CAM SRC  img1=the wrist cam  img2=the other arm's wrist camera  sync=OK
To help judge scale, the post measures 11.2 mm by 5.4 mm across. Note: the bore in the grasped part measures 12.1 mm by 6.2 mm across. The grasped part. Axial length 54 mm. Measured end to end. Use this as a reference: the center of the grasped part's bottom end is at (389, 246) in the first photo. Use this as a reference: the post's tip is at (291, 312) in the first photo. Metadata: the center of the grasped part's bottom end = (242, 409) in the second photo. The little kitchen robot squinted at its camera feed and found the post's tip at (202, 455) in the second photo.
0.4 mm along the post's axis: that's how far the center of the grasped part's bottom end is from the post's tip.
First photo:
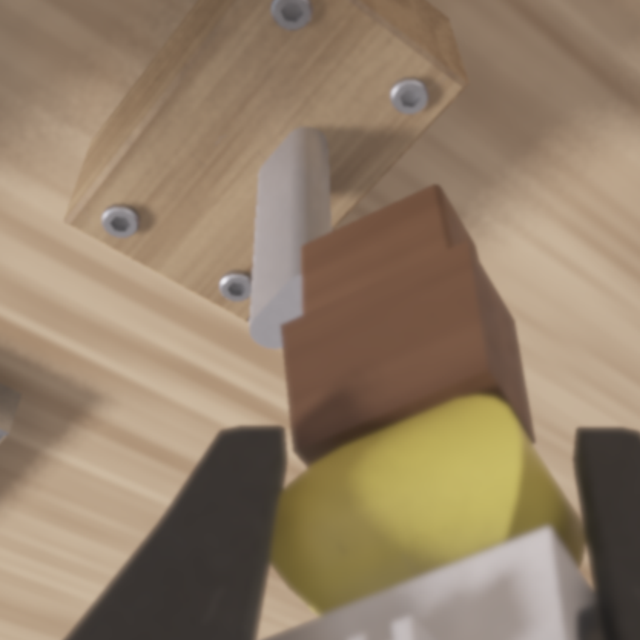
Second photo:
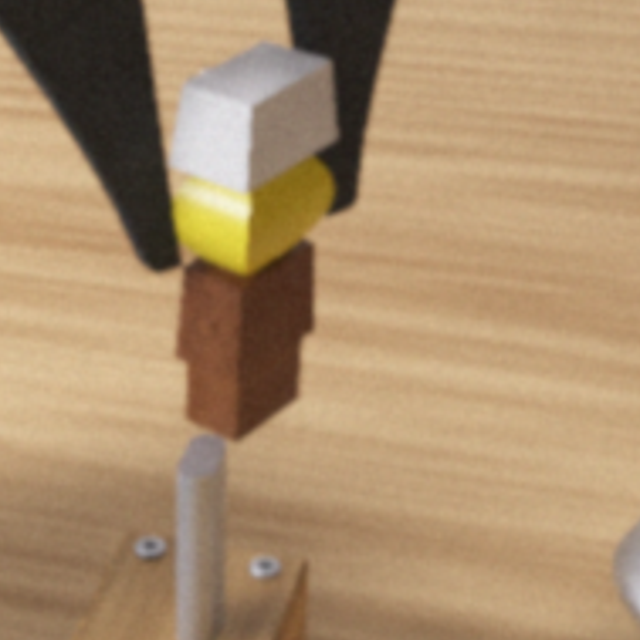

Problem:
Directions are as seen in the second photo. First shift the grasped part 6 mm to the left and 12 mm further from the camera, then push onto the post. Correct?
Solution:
Not yet. That move goes the wrong way. Turn the grasped part 23° anticlockwise, as seen from its tail end. Move the grasped part 6 mm to the left and 12 mm nearer to the camera. Then push it straight on.
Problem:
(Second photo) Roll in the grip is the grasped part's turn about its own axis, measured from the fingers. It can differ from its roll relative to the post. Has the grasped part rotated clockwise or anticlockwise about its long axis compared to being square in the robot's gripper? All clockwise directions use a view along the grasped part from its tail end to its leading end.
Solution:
Anticlockwise
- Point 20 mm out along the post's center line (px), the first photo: (290, 455)
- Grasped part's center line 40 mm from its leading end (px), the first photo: (437, 601)
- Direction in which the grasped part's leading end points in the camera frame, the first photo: [-0.12, -0.61, 0.79]
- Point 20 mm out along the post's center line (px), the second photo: (202, 333)
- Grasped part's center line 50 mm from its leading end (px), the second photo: (256, 99)
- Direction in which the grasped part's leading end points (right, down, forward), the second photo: [0.04, 0.86, 0.51]
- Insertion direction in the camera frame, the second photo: [0.06, 0.88, 0.47]
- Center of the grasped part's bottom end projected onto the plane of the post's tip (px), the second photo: (242, 411)
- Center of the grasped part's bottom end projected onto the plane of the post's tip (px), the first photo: (389, 244)
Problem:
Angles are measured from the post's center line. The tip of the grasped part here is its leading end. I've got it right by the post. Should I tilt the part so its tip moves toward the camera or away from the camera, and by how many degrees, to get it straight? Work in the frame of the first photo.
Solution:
Tip away from the camera, 2°
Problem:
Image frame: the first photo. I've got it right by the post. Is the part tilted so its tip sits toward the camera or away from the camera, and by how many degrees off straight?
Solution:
Tip toward the camera, 2°
